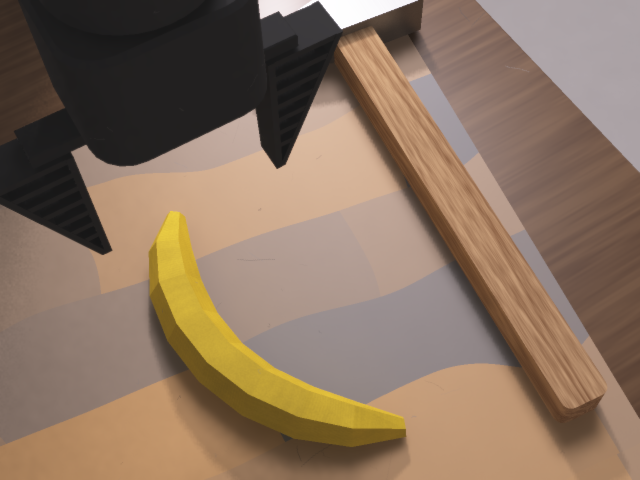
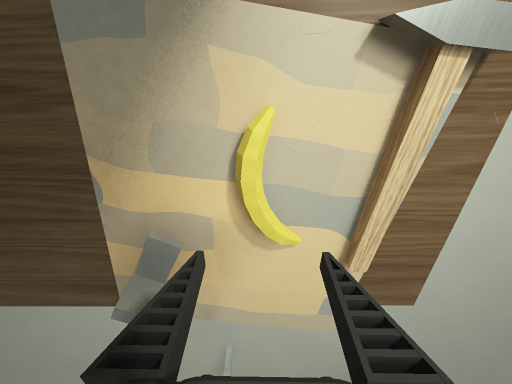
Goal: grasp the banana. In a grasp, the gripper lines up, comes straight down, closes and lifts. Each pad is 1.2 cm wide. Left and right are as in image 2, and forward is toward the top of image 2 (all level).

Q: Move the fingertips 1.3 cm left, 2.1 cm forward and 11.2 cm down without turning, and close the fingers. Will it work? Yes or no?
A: Yes

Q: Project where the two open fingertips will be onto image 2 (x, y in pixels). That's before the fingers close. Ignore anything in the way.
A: [213, 156] and [283, 156]

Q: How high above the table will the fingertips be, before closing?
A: 0.6 cm

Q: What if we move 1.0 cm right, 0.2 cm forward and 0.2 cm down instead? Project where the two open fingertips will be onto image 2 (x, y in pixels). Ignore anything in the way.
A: [221, 253] and [337, 254]

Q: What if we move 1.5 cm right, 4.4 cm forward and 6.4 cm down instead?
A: [236, 149] and [328, 150]

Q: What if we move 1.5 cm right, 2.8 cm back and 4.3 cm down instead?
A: [237, 244] and [321, 245]

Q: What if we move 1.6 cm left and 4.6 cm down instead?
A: [196, 213] and [285, 214]

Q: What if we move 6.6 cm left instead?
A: [93, 257] and [208, 258]

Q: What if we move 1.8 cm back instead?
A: [207, 279] and [316, 280]

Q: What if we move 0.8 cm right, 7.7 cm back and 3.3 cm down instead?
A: [230, 293] and [308, 294]

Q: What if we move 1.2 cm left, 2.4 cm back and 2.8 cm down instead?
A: [200, 253] and [291, 254]
